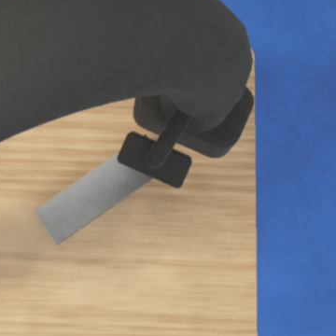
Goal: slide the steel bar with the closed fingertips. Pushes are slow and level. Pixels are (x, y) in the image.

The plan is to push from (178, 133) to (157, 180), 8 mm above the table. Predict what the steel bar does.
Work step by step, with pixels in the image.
In the image, it goes mostly down.
The center of mass is at (101, 189).
The push's line passes right of the center of mass.
Pushing down, right of the center of mass, turns it clockwise.
Answer: It slides, and turns clockwise by about 10° (seen from above).
